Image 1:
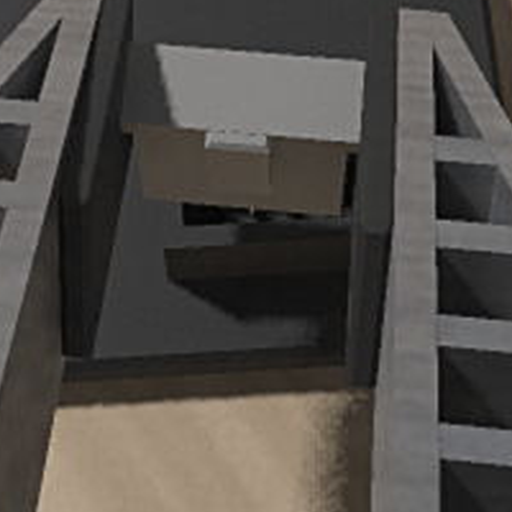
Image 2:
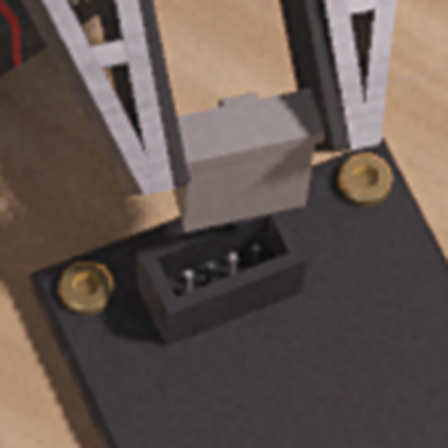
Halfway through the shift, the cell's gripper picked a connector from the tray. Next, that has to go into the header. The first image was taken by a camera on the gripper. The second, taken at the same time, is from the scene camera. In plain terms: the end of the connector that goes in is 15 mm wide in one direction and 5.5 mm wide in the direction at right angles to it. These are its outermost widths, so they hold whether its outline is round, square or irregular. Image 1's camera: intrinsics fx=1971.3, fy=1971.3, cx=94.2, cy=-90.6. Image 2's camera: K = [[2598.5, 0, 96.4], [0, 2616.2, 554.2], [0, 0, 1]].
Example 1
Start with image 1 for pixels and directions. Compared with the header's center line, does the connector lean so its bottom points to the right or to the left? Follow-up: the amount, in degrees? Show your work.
Bottom at (244, 174)
10 mm back along its center line: (243, 129)
If it were straight, that would be at (243, 129)
The difference has a component of 0.0 px to the right
At about 13.74 px/mm, that's 0.0 / 13.74 = 0.0 mm
Its upper end leans asin(0.0 / 10) = 0° that way
=> 0 degrees
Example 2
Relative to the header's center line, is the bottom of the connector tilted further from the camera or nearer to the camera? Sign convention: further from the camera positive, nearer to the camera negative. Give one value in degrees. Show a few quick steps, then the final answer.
If it were straight, the connector would be seen about 19° from end-on
It's seen about 19° from end-on
Its upper end leans 19 - 19 = 0°
=> 0
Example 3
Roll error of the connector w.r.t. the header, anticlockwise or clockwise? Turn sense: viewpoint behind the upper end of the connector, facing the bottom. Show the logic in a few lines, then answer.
Across its bottom, its midline runs from (148, 166) to (341, 183)
Matched to the header, that would run from (148, 181) to (341, 168)
So it's rolled about 9° clockwise
=> clockwise
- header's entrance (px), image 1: (273, 186)
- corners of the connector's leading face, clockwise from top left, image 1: (152, 133), (344, 149), (339, 217), (144, 199)
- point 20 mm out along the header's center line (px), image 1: (275, 99)
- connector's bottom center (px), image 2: (238, 199)
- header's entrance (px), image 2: (223, 255)
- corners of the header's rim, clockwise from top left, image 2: (156, 257), (270, 213), (289, 253), (175, 297)
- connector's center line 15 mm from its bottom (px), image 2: (245, 137)
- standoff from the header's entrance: 9.2 mm
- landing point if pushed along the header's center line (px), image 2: (235, 235)
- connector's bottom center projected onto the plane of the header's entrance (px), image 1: (245, 211)
